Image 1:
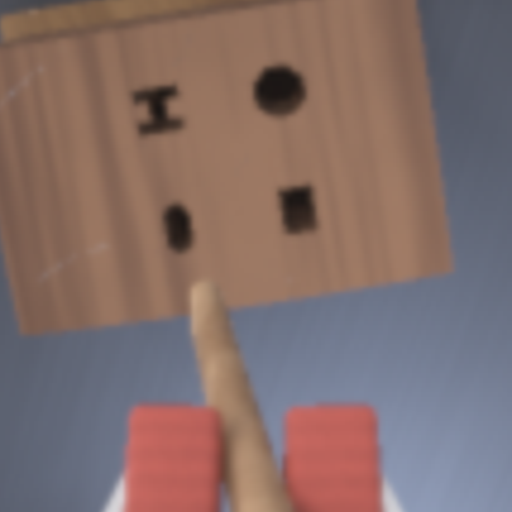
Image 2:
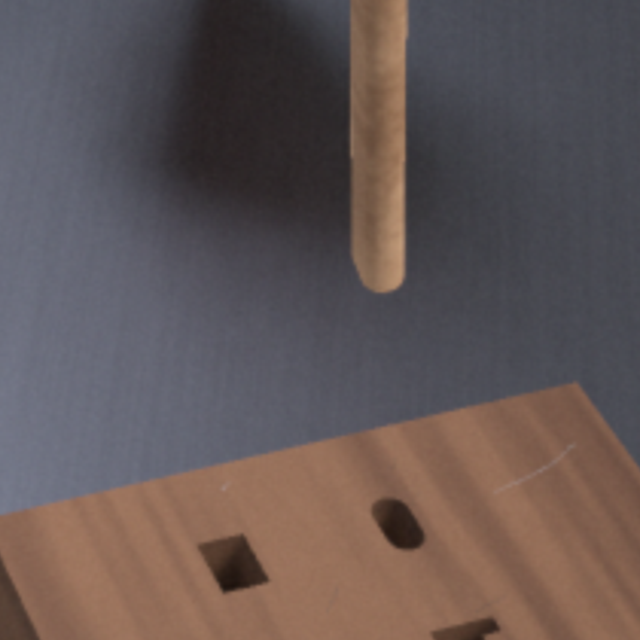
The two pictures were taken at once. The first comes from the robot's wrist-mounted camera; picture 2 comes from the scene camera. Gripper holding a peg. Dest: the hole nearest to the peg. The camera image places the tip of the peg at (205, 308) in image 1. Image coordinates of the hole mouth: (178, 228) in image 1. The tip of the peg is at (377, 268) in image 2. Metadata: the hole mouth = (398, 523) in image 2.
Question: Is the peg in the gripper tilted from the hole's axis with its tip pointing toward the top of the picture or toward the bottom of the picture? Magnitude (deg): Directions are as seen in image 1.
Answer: Down, 1°
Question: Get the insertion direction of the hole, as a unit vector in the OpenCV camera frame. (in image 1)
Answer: [0.00, -0.05, 1.00]
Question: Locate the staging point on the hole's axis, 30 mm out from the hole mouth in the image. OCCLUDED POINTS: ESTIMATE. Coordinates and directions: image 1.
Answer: (164, 280)
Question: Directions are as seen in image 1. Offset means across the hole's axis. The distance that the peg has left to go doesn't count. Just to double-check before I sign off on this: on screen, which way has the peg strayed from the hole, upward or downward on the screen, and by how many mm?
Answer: Downward, 2.3 mm
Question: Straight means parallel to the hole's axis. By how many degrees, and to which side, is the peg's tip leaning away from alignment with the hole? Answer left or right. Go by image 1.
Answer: 7 degrees, left
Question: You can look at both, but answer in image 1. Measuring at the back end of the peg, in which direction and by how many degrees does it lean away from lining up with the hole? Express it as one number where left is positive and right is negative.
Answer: -7°
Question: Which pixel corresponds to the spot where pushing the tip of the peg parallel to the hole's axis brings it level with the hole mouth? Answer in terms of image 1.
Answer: (215, 242)
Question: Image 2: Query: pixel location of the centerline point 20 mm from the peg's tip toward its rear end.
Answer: (377, 114)
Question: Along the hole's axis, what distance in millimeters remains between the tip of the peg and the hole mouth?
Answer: 35.7 mm
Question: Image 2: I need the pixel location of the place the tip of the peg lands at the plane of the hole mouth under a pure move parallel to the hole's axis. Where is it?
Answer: (341, 515)
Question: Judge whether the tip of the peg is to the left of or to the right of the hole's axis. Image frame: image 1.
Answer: Right
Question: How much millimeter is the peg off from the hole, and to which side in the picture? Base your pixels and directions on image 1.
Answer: 5.9 mm to the right
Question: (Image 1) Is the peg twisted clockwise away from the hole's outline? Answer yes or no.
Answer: Yes
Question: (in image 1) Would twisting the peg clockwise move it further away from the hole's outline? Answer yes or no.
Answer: Yes
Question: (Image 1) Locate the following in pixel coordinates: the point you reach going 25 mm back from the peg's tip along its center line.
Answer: (222, 374)
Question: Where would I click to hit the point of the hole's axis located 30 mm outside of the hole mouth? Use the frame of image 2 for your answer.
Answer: (432, 319)
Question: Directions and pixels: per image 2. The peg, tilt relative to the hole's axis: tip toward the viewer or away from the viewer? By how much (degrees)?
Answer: Away, 3°
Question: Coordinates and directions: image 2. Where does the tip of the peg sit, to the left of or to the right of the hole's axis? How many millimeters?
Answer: Left, 6.3 mm
